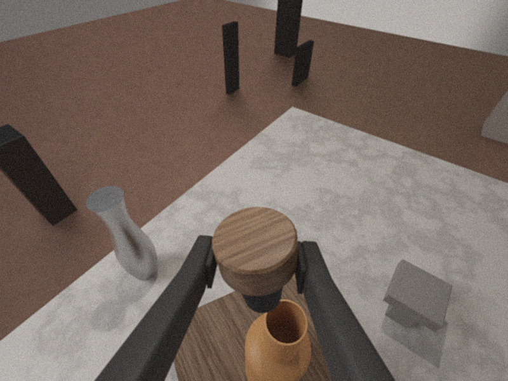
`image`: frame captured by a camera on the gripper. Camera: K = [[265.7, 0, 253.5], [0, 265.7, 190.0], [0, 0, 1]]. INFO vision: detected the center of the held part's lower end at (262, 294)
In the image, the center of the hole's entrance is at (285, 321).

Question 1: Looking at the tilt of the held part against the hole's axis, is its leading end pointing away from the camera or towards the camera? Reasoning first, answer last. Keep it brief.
Leading end at (262, 294)
30 mm back along its center line: (257, 258)
If it were straight, that would be at (265, 265)
The difference has a component of 4.8 px away from the camera
At about 2.18 px/mm, that's 4.8 / 2.18 = 2.2 mm
Its tail end leans asin(2.2 / 30) = 4° that way, so its leading end points towards the camera
Final answer: Towards

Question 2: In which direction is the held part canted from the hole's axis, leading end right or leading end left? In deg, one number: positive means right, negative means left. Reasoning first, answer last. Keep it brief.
Leading end at (262, 294)
30 mm back along its center line: (257, 258)
If it were straight, that would be at (265, 265)
The difference has a component of 9.9 px left
At about 2.41 px/mm, that's 9.9 / 2.41 = 4.1 mm
Its tail end leans asin(4.1 / 30) = 8° that way, so its leading end points right
Final answer: 8

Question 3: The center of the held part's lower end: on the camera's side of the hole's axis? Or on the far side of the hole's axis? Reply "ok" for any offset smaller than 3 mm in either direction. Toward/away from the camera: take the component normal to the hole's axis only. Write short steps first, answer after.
Leading end at (262, 294), hole at (285, 321)
Gap along the axis ≈ 42.3 mm
Pushed straight in, it lands at (259, 323)
Its miss has a component of 9.4 px towards the camera
Scale that way ≈ 1.72 px/mm
Offset = 9.4 / 1.72 = 5.5 mm
Final answer: Camera's side
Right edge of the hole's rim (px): (305, 327)
